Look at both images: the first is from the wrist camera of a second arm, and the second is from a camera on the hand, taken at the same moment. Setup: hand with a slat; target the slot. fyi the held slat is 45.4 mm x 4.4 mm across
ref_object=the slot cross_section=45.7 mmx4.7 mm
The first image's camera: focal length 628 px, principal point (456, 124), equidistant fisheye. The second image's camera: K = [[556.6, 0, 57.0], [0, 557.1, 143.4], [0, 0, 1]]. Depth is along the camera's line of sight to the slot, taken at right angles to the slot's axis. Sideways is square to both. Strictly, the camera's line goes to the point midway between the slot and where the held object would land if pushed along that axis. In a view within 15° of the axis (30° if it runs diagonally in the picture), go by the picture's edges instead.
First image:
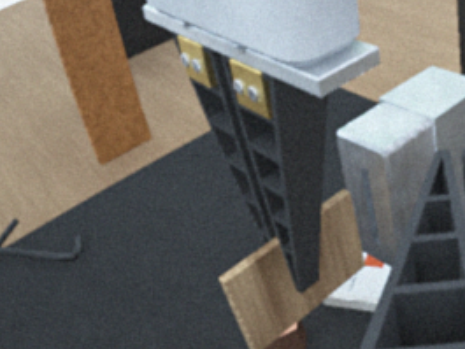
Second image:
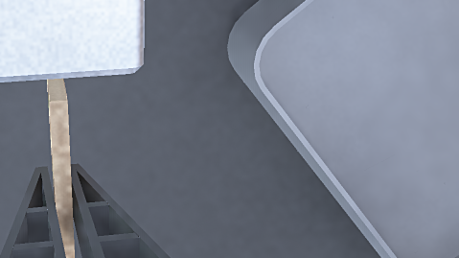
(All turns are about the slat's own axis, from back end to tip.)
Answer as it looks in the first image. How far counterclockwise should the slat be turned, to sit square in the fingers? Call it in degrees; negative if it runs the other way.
-3.2
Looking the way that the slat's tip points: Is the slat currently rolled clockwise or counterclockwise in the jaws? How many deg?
Counterclockwise, 3.2°
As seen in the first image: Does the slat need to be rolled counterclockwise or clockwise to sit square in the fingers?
Clockwise
